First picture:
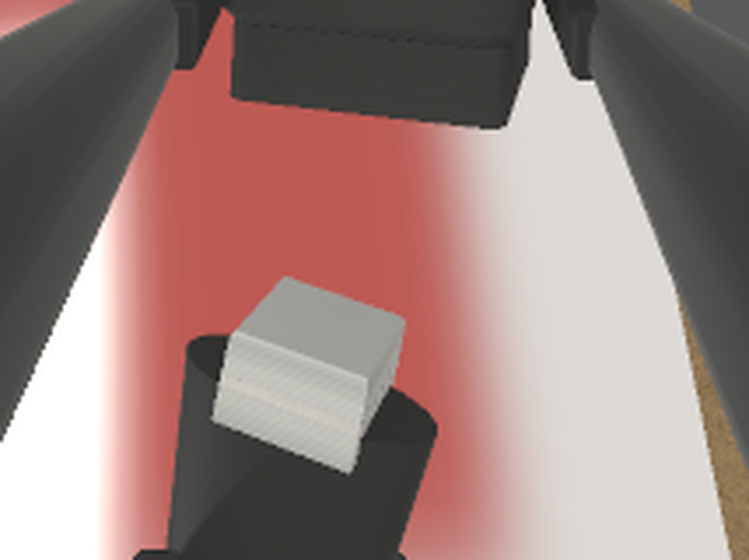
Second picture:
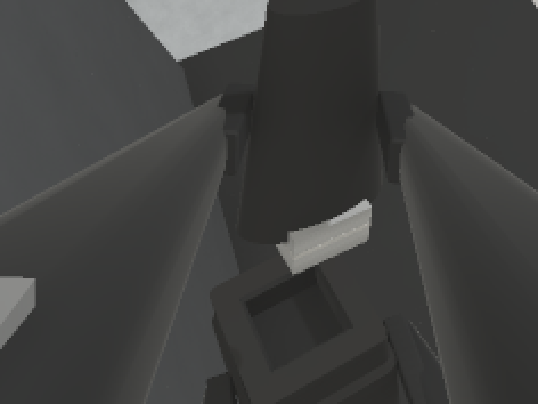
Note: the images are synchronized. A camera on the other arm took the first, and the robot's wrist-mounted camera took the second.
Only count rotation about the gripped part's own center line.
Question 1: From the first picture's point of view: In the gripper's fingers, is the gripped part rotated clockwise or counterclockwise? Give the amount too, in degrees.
clockwise, 31°
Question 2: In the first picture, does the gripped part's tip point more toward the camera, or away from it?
toward
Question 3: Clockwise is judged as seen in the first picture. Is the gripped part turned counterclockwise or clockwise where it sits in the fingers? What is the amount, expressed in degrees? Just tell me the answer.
clockwise, 31°
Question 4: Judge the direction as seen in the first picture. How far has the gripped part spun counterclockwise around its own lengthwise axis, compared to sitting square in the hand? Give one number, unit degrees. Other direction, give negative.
-31
